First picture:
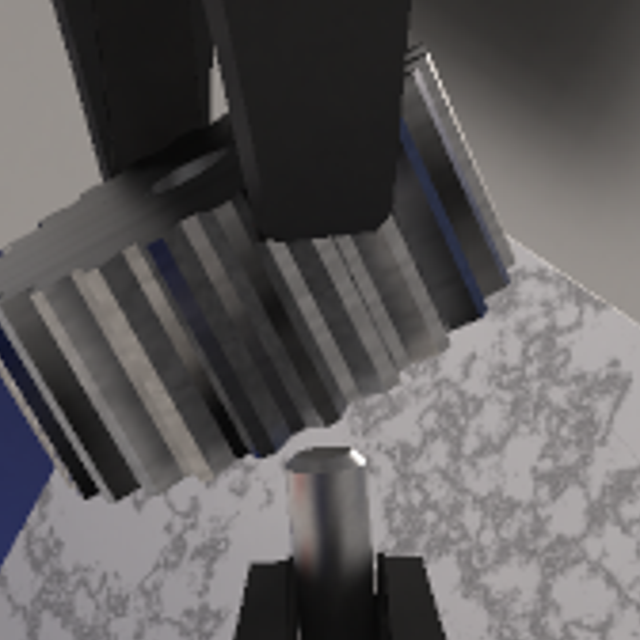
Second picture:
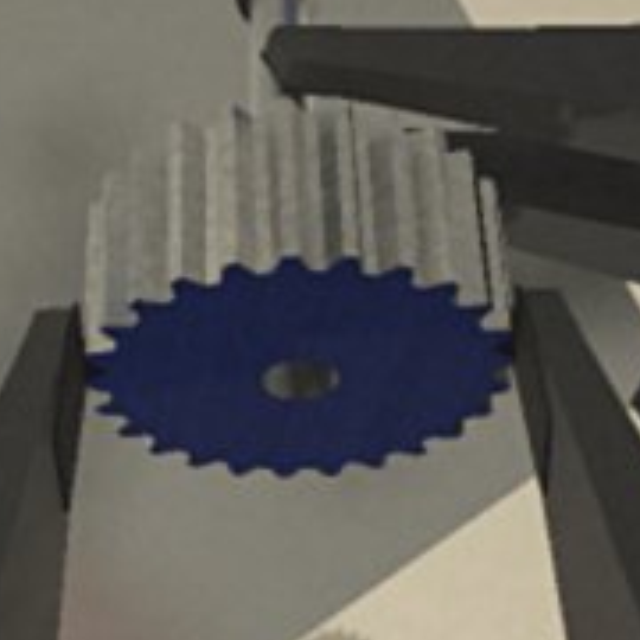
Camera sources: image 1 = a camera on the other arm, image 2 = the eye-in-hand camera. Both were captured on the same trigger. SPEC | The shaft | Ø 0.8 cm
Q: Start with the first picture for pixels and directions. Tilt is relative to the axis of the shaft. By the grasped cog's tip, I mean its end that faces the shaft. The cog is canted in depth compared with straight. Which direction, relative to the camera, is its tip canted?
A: Away from the camera
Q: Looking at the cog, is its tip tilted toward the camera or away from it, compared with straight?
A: away
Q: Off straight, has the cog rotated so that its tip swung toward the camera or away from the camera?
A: Away from the camera
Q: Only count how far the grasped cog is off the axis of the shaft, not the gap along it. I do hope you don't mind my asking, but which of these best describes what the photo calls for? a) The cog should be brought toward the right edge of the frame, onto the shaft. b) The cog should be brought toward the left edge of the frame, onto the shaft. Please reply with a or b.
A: a
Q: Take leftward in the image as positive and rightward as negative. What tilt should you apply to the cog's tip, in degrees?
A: 21.4°
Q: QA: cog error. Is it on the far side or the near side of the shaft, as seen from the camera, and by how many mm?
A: Near side, 1.8 mm
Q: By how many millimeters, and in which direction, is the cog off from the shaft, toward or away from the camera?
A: 1.8 mm toward the camera
